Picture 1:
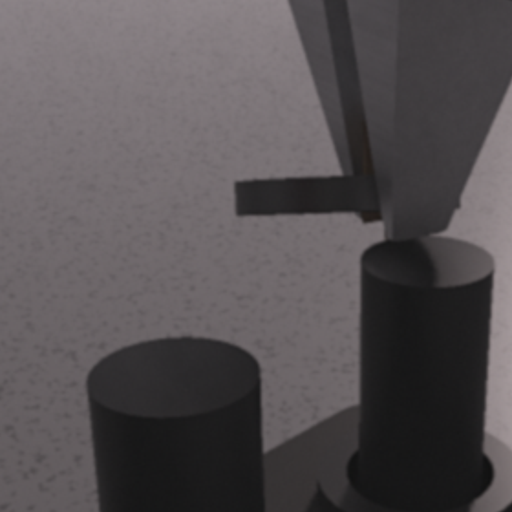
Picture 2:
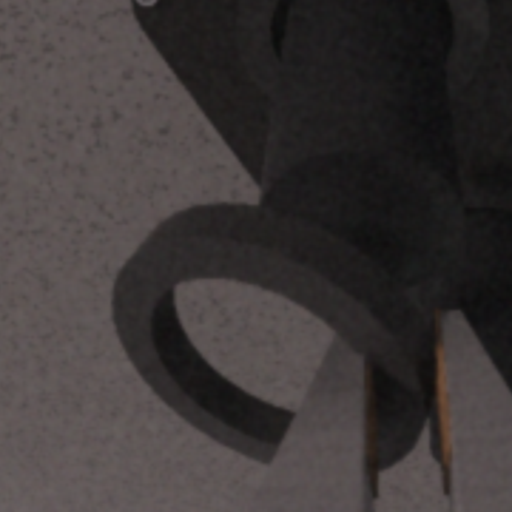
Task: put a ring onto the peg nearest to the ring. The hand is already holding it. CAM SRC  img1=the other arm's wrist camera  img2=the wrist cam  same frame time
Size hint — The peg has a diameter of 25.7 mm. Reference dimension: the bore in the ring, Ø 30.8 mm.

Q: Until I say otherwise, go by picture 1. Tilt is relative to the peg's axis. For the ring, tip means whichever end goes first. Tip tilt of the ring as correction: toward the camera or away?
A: As correction, the tip should be tilted 20° away from the camera.
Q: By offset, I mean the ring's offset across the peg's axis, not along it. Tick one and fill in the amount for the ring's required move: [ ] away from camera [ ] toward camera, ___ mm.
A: Toward camera, 4.4 mm
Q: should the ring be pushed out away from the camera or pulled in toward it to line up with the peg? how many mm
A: pulled in toward the camera, 4.4 mm
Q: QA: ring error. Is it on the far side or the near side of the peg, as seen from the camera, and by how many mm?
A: Far side, 4.4 mm
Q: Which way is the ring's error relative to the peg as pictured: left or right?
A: Left
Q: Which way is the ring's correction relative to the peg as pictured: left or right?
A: Right
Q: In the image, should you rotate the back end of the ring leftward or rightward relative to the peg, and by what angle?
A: Rightward, 3°
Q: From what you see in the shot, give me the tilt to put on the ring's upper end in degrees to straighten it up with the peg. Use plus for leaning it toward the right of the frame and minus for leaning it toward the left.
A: 3°
